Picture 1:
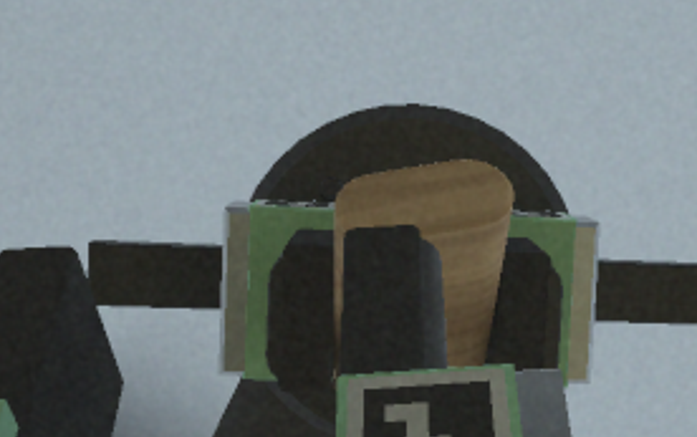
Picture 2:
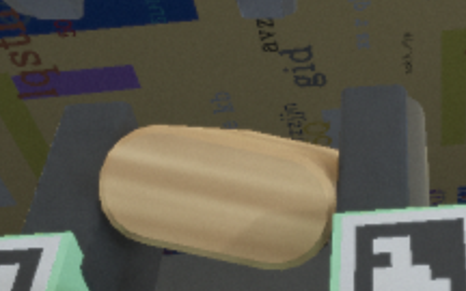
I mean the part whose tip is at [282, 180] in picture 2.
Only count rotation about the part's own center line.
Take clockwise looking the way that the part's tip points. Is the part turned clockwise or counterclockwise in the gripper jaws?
Clockwise

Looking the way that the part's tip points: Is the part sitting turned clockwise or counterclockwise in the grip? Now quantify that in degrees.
16.1° clockwise
